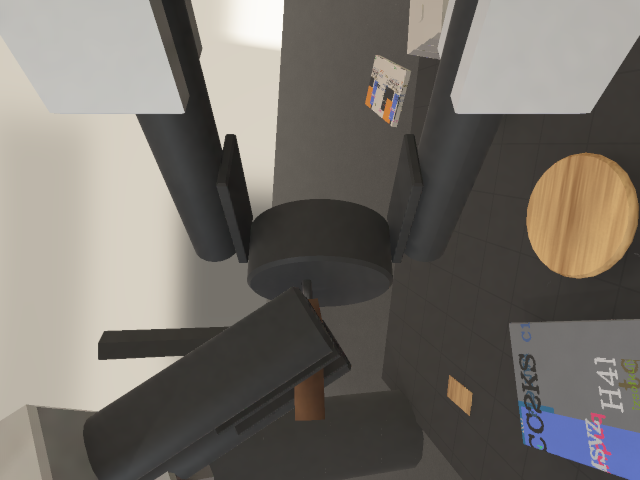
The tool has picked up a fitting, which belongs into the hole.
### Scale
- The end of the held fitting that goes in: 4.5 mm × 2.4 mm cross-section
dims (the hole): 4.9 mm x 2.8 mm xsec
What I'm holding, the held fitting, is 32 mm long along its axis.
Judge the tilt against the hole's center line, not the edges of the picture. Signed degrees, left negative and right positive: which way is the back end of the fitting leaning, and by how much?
+2°

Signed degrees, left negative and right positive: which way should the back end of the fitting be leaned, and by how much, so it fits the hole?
-2°

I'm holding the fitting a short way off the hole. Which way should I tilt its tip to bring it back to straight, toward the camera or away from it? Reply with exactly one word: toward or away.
away

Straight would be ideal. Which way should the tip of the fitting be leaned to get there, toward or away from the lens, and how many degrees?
Away from the lens, 4°

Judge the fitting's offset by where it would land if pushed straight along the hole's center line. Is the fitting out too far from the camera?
No
